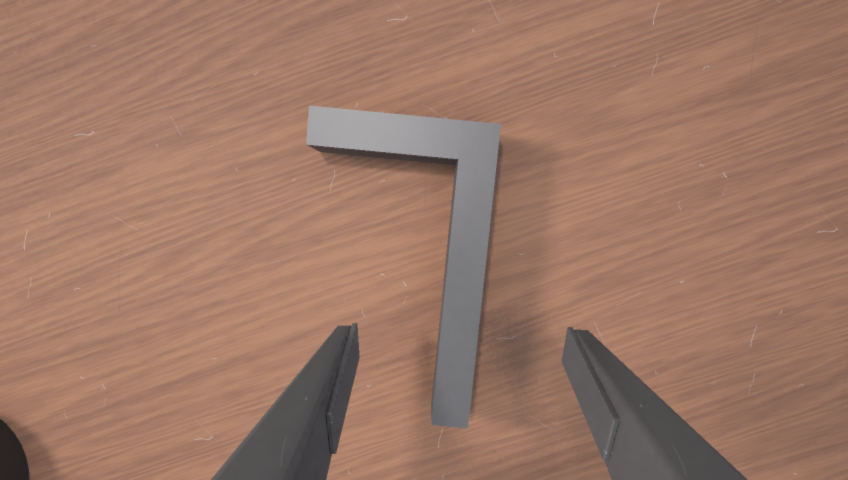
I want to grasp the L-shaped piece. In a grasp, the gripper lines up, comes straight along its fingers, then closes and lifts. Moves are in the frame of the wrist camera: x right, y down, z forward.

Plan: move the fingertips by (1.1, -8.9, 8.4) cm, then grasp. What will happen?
A finger hits the L-shaped piece on the way in.
